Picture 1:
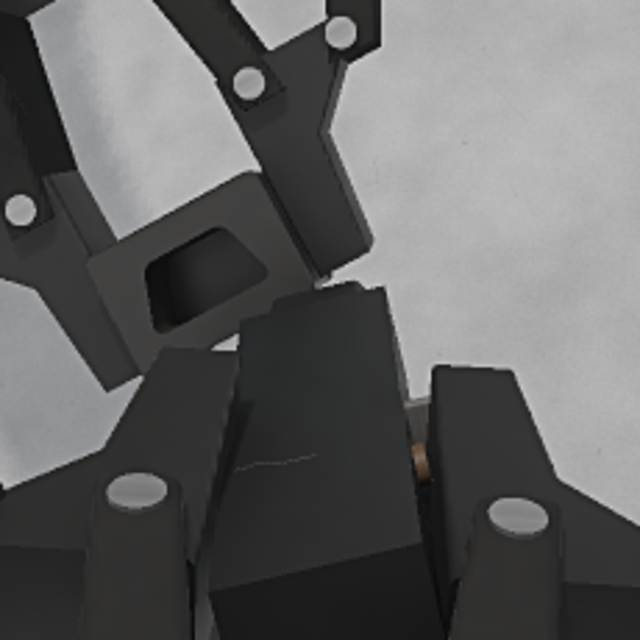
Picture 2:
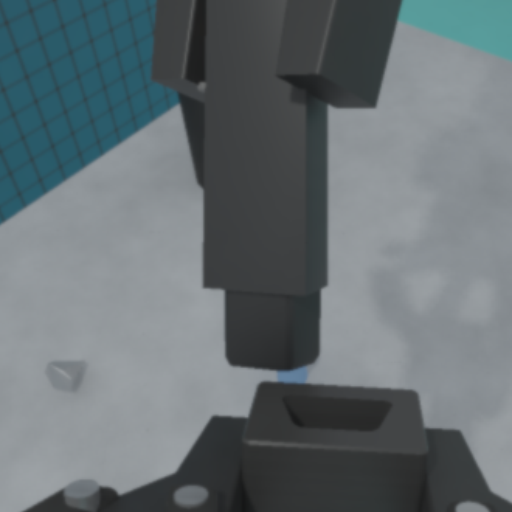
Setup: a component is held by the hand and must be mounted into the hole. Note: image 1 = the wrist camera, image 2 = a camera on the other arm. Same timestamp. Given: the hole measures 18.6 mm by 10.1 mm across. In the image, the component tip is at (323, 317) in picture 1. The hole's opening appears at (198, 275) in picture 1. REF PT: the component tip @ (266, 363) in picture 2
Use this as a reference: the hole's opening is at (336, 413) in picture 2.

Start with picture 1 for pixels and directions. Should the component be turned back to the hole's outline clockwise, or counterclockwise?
counterclockwise

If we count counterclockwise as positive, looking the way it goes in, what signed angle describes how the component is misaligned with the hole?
-15.5°

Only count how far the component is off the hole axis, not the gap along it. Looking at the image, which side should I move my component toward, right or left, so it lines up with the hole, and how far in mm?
Left, 18 mm

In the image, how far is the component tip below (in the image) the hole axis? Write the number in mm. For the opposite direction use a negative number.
6

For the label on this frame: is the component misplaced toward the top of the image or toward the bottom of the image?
Bottom

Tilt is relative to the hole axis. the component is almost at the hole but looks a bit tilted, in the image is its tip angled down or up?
its tip is angled up.

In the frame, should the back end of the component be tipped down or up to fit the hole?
up

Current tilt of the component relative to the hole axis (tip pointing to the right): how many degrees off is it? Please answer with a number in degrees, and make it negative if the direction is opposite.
-7.0

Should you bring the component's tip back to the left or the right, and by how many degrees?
The right, 7.0°
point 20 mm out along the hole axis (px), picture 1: (163, 288)
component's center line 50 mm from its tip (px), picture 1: (326, 456)
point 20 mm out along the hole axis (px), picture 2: (343, 298)
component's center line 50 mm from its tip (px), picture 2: (268, 73)
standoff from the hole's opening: 1 mm
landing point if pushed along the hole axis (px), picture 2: (266, 370)
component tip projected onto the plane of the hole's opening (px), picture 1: (324, 316)
